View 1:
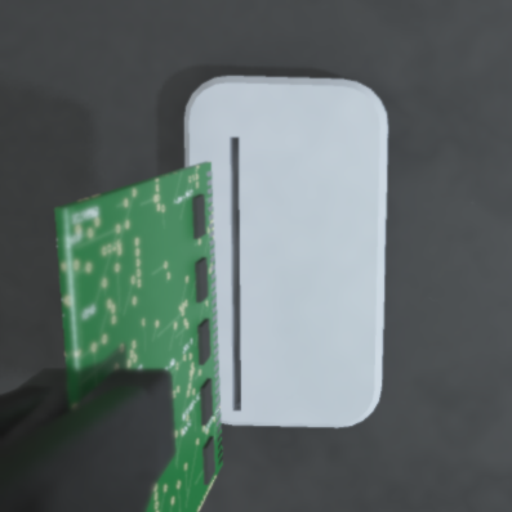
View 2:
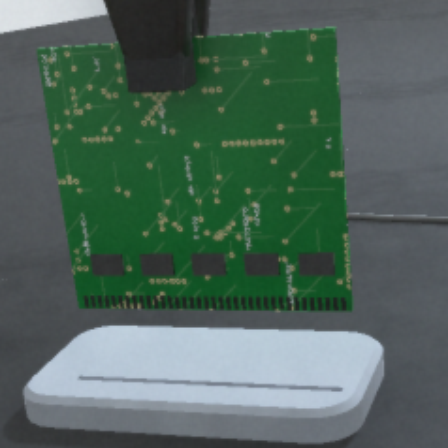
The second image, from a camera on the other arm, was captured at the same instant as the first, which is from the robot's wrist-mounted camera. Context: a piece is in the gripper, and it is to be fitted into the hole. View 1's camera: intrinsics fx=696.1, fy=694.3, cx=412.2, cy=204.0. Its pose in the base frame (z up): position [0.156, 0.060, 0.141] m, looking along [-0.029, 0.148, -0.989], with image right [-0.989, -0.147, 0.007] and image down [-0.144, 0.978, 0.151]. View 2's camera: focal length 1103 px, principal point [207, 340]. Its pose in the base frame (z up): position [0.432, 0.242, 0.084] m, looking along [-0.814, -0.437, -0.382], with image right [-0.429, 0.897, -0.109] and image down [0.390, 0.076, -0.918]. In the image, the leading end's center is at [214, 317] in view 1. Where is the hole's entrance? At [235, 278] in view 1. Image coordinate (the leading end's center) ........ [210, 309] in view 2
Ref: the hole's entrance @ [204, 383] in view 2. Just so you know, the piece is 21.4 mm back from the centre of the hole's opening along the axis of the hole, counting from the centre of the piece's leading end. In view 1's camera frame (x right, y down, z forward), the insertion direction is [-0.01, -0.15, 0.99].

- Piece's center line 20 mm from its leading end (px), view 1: [187, 347]
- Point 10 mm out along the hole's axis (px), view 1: [225, 288]
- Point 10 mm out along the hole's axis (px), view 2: [200, 349]
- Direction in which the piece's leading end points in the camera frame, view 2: [0.11, 0.92, 0.38]
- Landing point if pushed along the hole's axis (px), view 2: [219, 383]
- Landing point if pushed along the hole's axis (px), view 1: [236, 292]
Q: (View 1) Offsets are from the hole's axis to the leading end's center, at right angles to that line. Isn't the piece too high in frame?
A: No
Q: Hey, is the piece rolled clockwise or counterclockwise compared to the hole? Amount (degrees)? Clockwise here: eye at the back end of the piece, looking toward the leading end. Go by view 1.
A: 1.3° counterclockwise
